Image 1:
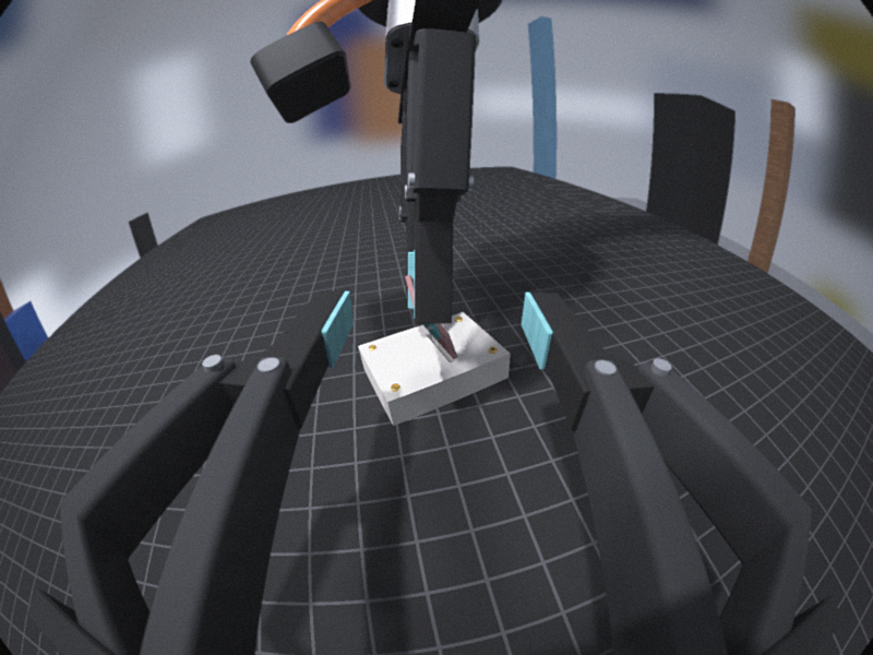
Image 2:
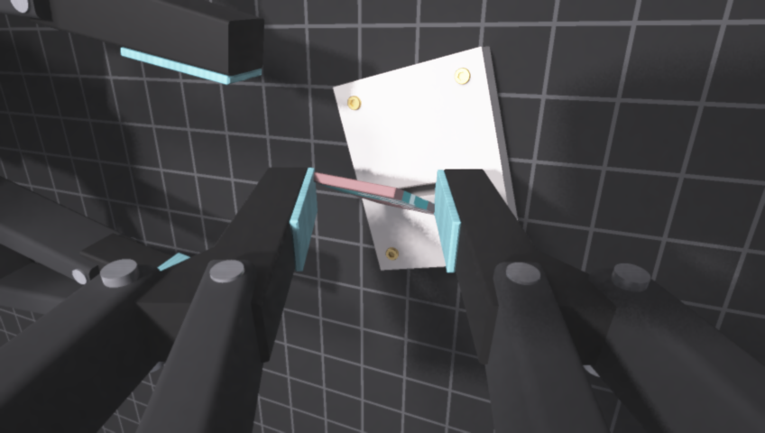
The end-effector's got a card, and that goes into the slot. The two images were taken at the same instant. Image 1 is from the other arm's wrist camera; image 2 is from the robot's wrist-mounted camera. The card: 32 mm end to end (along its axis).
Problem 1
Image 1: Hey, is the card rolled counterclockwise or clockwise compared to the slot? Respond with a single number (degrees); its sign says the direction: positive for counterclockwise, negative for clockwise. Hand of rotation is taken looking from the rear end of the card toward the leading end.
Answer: -17

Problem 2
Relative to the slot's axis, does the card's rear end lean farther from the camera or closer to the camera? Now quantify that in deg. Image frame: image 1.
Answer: Closer, 19°

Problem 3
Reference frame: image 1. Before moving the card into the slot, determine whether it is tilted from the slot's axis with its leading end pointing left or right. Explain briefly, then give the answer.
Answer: Leading end at (448, 338)
30 mm back along its center line: (415, 297)
If it were straight, that would be at (444, 276)
The difference has a component of 30.7 px left
At about 2.59 px/mm, that's 30.7 / 2.59 = 11.9 mm
Its rear end leans asin(11.9 / 30) = 23° that way, so its leading end points right
=> Right

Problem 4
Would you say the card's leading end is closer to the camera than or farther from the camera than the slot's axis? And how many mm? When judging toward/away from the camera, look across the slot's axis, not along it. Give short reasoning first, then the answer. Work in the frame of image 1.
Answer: Image 1: leading end at (448, 338), slot at (440, 346)
Image 2: leading end at (414, 207), slot at (428, 190)
Let g be the gap along the axis, d the offset away from image 1's camera, and s the offset to the right in image 1
s ≈ 3.9 mm
In image 1 it looks 3.3 mm out along the axis: 0.8 g + 0.6 d - 0.01 s = 3.3
In image 2 it looks 0.2 mm across the axis (right is positive): 0.89 d + 0.45 s = 0.2
Solving: g = 5.5 mm, d = -1.7 mm
=> Closer, 1.7 mm

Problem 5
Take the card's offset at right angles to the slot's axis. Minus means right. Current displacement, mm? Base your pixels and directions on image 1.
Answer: -3.9 mm

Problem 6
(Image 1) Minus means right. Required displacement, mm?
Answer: 3.9 mm
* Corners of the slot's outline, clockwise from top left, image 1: (425, 334), (431, 332), (456, 359), (450, 362)
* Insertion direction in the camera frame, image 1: [0.07, 0.83, 0.55]
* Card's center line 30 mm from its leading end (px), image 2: (352, 185)
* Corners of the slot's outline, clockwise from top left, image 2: (386, 190), (472, 178), (474, 189), (389, 201)
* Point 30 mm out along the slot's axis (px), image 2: (393, 229)
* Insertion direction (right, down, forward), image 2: [0.37, -0.34, 0.86]
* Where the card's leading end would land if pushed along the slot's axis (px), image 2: (420, 201)
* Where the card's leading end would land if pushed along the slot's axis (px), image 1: (449, 347)

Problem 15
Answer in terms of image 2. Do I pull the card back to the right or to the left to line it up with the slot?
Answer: right
